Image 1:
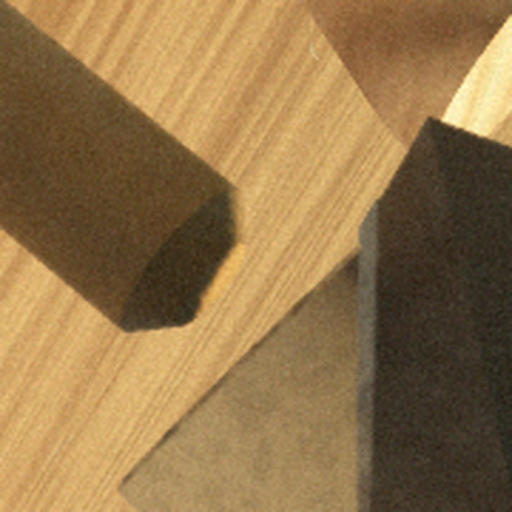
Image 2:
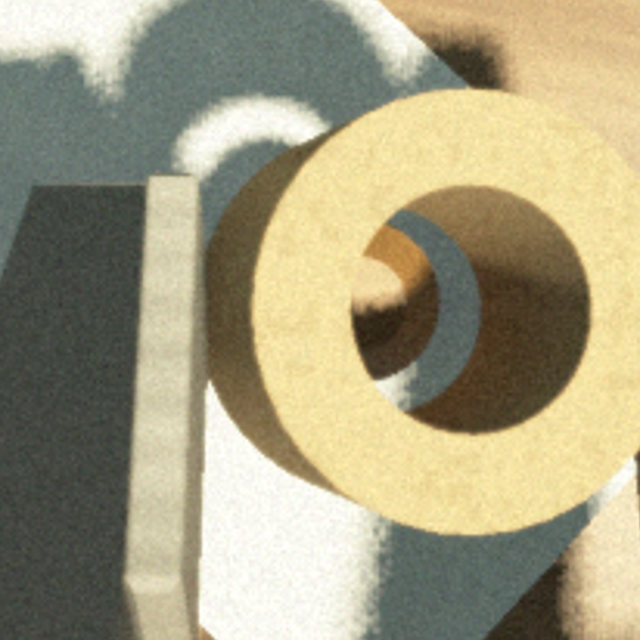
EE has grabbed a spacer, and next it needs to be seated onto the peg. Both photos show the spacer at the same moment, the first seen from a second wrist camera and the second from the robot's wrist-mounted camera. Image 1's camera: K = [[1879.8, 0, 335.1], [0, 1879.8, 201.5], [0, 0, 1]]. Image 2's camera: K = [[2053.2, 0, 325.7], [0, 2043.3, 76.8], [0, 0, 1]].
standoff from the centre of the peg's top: 4 mm

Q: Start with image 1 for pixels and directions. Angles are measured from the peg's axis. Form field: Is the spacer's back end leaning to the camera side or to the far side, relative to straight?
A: The back end leans 10° to the far side.

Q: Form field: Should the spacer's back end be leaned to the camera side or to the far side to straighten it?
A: The back end should be leaned 10° to the camera side.
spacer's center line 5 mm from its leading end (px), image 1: (330, 419)
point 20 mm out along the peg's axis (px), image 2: (366, 334)
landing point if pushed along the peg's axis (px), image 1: (203, 300)
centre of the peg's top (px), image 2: (358, 304)
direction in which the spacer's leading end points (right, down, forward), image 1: [-0.70, -0.71, 0.05]

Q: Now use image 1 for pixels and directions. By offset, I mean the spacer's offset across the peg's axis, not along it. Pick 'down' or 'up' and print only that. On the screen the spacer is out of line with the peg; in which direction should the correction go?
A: up

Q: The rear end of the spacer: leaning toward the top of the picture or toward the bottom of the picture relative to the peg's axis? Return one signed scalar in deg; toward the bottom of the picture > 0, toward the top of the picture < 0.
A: 6

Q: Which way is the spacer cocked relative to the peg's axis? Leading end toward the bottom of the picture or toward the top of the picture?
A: up
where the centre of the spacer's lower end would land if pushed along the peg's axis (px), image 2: (377, 304)
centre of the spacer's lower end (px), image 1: (259, 346)

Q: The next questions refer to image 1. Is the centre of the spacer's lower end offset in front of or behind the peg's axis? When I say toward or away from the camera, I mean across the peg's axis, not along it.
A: behind

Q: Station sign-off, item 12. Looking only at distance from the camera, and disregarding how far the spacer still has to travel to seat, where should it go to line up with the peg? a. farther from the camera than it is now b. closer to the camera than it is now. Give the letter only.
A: b
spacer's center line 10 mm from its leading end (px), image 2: (425, 309)
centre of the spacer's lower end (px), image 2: (379, 309)
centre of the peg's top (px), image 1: (211, 285)
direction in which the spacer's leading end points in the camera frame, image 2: [-0.20, 0.11, 0.97]

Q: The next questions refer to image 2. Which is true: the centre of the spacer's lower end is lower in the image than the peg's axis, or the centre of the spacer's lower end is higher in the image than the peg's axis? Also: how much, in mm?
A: 0 mm
